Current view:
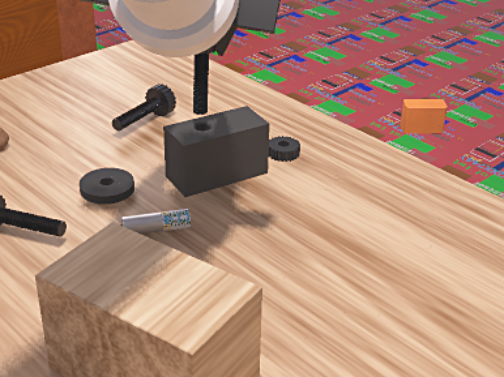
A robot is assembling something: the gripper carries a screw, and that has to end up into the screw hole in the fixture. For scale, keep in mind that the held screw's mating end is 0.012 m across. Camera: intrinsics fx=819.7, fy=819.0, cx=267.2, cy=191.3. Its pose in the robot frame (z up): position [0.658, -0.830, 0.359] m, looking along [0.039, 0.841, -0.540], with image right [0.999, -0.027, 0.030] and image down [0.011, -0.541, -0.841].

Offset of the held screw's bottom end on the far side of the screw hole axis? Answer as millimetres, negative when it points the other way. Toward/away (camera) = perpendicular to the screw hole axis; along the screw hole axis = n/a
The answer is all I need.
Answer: 3.2
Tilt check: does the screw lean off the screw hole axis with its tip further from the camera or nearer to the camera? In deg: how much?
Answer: further, 0.4 degrees
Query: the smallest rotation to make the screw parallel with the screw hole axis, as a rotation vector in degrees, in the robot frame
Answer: [0, -2, 0]
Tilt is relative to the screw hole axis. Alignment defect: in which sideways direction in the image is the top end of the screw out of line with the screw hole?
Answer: Right
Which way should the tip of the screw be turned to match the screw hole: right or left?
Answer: Right
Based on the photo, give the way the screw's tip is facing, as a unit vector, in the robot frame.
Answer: [-0.04, 0.01, -1.00]
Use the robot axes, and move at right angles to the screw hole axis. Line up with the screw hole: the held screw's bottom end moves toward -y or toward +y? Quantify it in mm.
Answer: -y, 3.1 mm
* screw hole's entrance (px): (202, 126)
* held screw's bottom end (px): (200, 111)
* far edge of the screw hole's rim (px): (202, 122)
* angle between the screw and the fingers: 54.1 degrees
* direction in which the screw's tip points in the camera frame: [-0.07, 0.84, 0.54]
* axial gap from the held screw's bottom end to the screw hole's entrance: 11.3 mm
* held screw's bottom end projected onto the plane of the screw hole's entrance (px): (200, 124)
